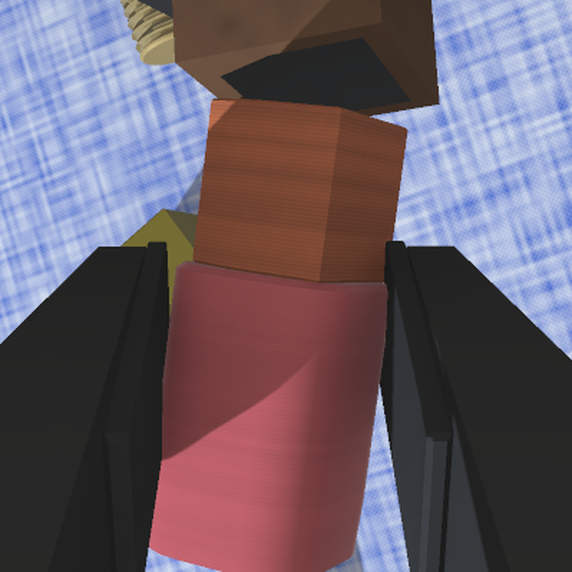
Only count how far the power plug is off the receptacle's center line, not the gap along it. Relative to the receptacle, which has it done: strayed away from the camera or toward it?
toward
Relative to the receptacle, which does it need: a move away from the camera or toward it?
away
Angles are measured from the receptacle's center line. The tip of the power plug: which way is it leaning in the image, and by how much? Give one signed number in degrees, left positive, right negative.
-11°
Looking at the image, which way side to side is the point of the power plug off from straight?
Right
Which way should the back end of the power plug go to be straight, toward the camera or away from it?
Toward the camera, by 15°.
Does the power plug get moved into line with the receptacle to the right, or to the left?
right
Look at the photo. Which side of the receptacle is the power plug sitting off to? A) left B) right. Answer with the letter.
A
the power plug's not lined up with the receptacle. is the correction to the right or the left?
to the right
